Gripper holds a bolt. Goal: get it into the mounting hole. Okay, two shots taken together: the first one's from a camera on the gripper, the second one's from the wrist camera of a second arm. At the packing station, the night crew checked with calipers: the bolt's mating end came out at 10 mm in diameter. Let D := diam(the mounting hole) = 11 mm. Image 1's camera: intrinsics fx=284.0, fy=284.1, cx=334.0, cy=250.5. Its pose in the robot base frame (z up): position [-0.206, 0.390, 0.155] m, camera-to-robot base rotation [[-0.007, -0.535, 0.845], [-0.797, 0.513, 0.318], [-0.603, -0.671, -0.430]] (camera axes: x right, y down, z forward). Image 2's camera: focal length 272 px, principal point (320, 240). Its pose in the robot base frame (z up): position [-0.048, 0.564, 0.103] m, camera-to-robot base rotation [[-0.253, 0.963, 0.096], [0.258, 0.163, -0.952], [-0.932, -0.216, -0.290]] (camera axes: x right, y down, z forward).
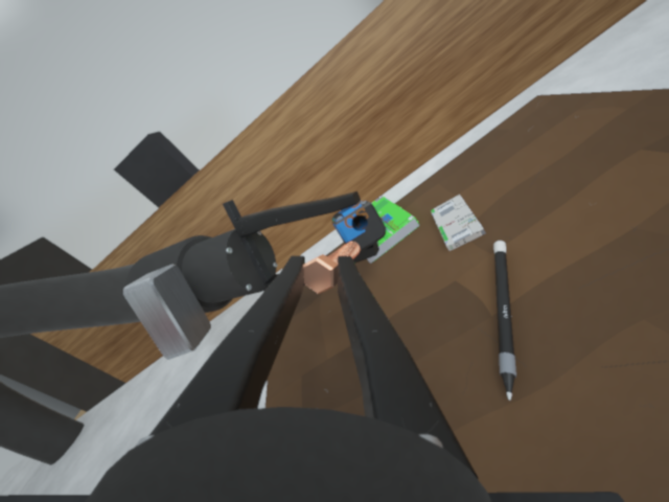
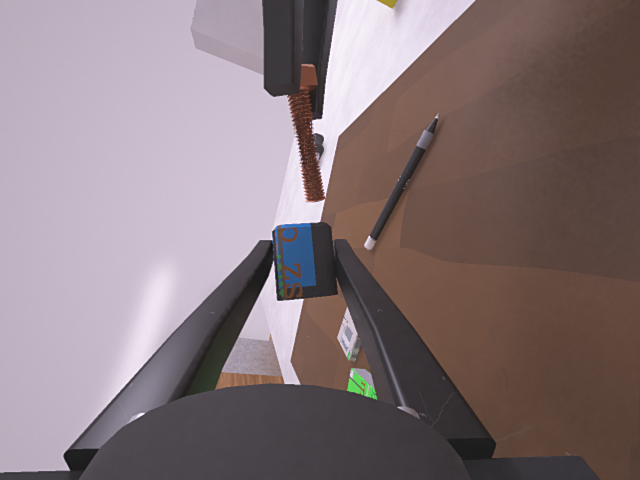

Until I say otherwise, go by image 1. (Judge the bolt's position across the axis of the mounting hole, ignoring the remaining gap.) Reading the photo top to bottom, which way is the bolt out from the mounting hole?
Toward the bottom
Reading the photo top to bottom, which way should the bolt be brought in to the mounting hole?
Toward the top
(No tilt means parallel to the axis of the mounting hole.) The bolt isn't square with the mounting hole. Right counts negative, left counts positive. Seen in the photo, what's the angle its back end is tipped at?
27°
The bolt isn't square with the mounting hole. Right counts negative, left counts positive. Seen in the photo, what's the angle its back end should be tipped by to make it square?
-27°
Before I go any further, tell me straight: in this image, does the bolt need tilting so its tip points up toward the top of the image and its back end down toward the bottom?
No
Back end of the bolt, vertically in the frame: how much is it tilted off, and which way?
6°, down
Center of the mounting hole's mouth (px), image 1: (359, 223)
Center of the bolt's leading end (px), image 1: (352, 248)
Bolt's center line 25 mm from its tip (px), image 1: (339, 259)
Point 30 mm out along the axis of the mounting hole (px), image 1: (369, 226)
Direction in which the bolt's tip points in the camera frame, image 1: [0.36, -0.24, 0.90]
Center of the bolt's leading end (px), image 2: (315, 200)
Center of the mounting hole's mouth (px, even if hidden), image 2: (293, 228)
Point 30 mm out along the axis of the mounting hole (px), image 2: (289, 172)
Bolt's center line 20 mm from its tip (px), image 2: (308, 156)
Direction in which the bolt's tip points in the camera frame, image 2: [0.16, 0.93, 0.33]
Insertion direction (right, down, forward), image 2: [0.09, 0.99, -0.13]
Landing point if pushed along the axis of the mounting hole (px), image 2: (317, 221)
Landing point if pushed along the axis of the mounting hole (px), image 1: (350, 246)
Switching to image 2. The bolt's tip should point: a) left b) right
a
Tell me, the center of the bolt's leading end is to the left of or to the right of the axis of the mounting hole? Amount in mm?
11.9 mm right
